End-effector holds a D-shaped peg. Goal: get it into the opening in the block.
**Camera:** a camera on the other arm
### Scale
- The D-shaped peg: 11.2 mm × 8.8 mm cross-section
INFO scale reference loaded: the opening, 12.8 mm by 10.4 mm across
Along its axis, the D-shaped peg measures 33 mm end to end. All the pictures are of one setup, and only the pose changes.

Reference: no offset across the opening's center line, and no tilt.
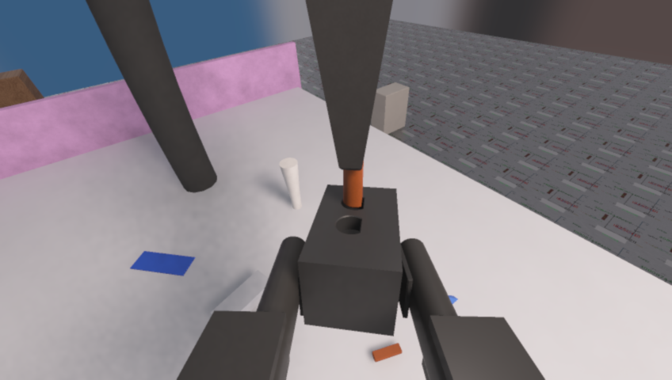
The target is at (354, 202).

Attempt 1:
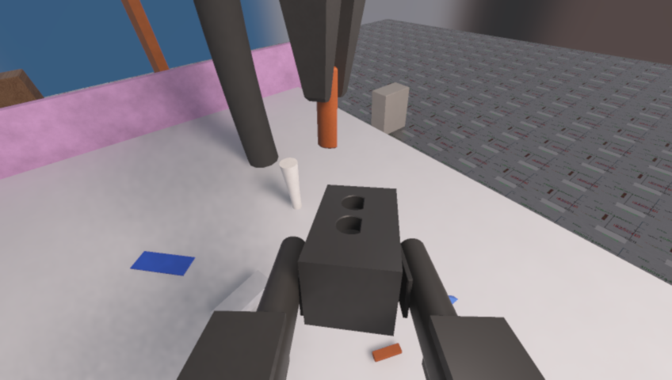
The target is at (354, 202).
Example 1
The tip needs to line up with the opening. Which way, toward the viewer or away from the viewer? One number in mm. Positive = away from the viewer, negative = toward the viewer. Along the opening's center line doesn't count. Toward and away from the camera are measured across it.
-8
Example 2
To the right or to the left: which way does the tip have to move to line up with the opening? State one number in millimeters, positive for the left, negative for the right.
-12
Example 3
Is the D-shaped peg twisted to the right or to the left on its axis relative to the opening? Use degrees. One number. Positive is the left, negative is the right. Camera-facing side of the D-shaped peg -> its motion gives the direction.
-10
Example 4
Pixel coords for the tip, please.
(330, 145)

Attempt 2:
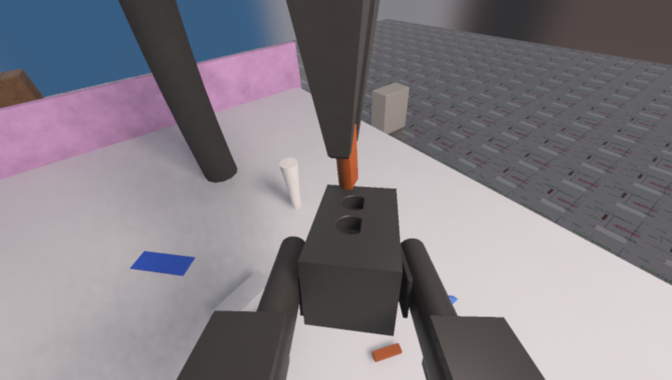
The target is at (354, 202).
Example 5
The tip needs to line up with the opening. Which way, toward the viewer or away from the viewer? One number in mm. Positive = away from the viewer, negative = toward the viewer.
-15
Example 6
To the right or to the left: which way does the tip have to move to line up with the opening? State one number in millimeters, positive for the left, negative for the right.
-3
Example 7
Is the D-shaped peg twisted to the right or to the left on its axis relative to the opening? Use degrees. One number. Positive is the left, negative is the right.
16
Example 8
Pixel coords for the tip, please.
(349, 183)

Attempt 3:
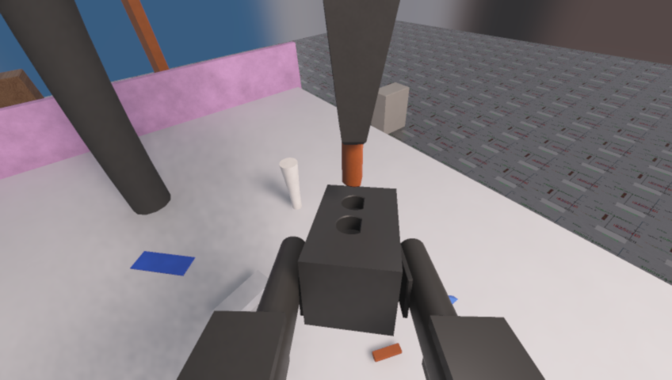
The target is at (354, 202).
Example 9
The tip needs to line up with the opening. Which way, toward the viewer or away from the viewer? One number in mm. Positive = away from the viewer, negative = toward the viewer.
2
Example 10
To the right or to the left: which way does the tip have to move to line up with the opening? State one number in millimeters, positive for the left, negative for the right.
0
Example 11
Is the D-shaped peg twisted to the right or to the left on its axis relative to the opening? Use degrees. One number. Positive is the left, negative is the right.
1
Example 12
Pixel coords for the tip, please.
(354, 182)

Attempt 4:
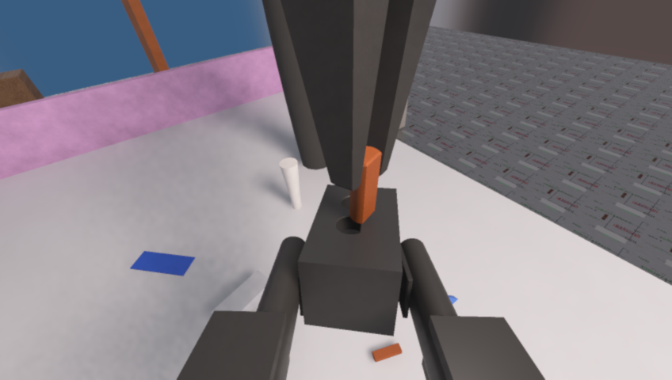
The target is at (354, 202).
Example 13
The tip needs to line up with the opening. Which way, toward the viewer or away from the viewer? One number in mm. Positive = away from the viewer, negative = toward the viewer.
13
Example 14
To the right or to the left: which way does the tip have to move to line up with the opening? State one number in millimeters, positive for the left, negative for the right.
4
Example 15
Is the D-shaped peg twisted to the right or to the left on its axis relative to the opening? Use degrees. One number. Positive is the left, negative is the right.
31
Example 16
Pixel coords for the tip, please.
(362, 214)

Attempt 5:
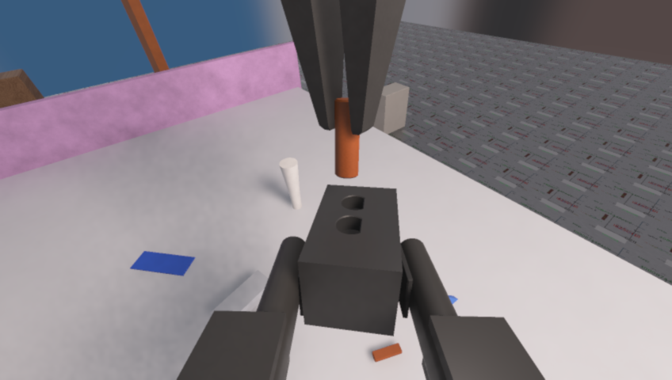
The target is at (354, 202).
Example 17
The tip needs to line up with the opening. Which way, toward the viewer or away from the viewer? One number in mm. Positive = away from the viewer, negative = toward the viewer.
0
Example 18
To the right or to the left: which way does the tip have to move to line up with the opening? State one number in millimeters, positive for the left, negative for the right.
-4
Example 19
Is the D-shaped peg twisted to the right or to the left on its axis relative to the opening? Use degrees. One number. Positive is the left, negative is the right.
-35
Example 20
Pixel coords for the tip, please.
(347, 174)
